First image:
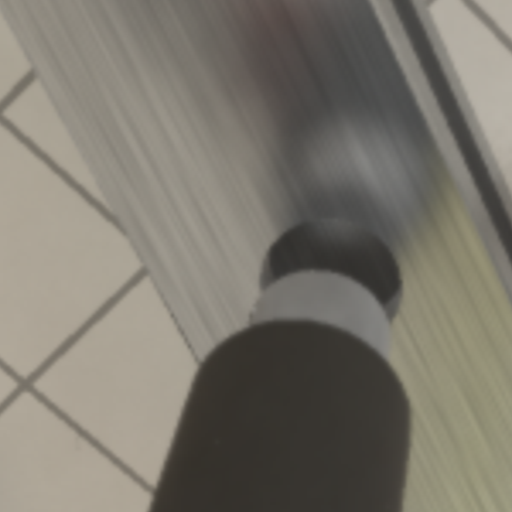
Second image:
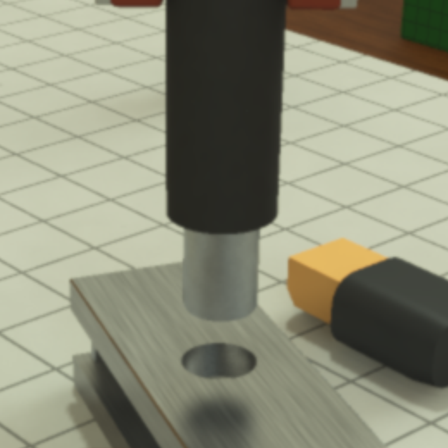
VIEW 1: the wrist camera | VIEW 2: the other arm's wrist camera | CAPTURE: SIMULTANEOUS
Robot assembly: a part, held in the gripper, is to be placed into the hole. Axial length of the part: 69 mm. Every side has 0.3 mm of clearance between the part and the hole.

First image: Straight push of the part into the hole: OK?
Yes. It's lined up and straight, so slide it straight in.
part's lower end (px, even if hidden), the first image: (320, 334)
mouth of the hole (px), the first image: (331, 285)
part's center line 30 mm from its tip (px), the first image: (282, 494)
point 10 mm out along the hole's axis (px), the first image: (321, 329)
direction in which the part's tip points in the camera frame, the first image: [-0.02, -0.52, 0.85]
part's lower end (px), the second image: (220, 305)
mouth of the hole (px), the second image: (219, 360)
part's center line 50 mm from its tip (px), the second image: (225, 16)
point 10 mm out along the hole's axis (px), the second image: (220, 310)
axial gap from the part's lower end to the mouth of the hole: 11.0 mm
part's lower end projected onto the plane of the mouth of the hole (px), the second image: (219, 360)
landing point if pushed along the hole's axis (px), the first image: (331, 285)
